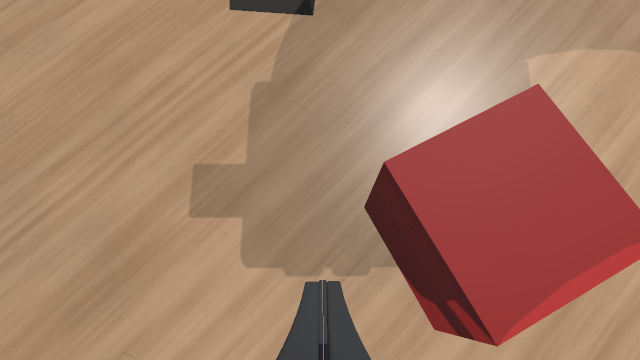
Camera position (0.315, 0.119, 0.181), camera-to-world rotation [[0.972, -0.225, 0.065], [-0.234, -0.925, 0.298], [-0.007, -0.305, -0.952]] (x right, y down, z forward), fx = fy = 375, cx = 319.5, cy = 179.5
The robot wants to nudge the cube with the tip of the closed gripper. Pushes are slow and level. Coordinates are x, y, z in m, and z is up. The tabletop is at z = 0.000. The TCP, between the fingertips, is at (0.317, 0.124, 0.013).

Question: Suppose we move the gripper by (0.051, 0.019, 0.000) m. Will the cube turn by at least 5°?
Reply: Yes.
